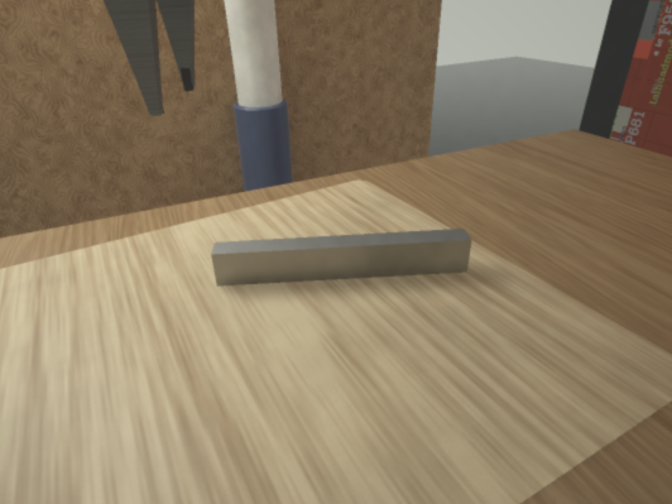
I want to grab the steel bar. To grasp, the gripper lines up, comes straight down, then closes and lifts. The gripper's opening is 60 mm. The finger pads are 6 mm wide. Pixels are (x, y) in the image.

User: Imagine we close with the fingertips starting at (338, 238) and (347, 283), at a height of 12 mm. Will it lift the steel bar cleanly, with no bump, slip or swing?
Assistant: Yes
